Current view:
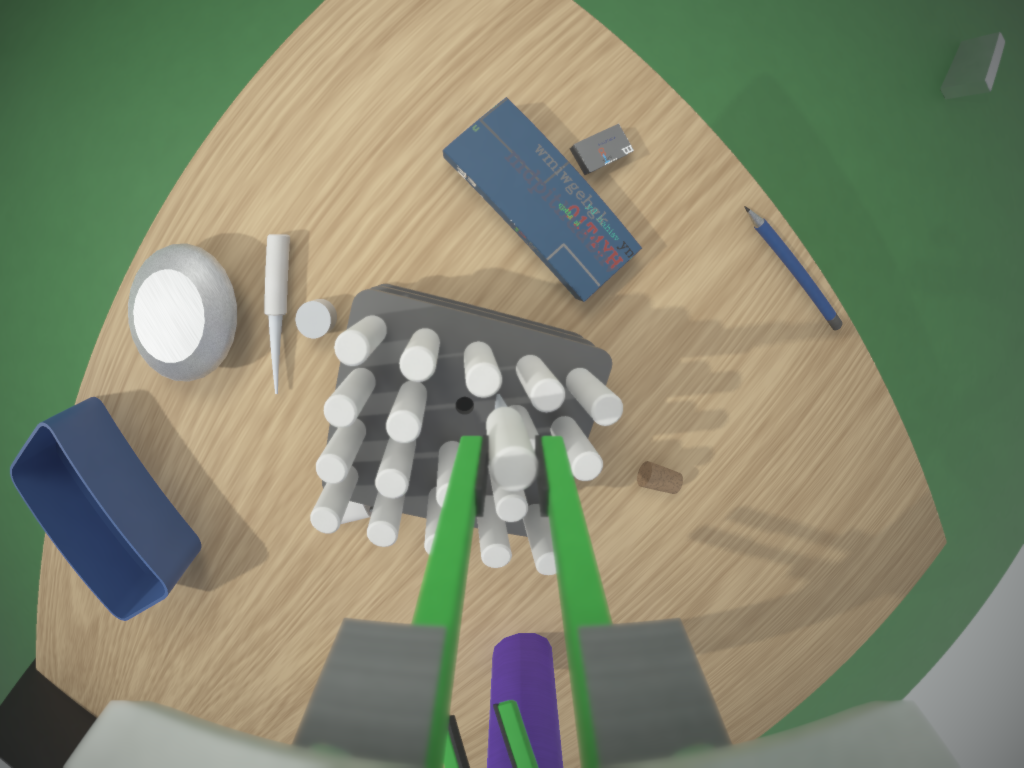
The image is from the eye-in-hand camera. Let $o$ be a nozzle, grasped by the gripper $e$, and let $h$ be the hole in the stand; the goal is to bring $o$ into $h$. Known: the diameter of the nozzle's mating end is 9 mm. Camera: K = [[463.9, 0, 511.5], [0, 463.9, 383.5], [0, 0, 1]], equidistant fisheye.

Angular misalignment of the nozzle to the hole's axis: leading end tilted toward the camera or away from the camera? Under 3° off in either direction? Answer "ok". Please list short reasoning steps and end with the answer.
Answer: If it were straight, the nozzle would be seen about 18° from end-on
It's seen about 13° from end-on
Its rear end leans 18 - 13 = 5° toward the camera, so its leading end points away from the camera
Answer: Away

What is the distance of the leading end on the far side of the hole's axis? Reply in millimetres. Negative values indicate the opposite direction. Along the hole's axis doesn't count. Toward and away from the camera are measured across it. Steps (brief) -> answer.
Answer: Leading end at (498, 395), hole at (464, 405)
Gap along the axis ≈ 4.8 mm
Pushed straight in, it lands at (497, 392)
Its miss has a component of 6.7 px toward the camera
Scale that way ≈ 1.89 px/mm
Offset = 6.7 / 1.89 = 3.5 mm
Answer: -3.5

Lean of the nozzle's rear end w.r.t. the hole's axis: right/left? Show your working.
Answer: Leading end at (498, 395)
50 mm back along its center line: (504, 423)
If it were straight, that would be at (509, 432)
The difference has a component of 3.9 px left
At about 2.56 px/mm, that's 3.9 / 2.56 = 1.5 mm
Its rear end leans asin(1.5 / 50) = 2° that way, so its leading end points right
Answer: Left

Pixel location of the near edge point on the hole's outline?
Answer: (462, 396)

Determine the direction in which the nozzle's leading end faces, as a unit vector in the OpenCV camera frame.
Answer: [-0.08, -0.20, 0.98]

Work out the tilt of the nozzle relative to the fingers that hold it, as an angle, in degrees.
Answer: 6

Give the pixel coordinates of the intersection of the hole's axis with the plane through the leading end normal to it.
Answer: (464, 408)
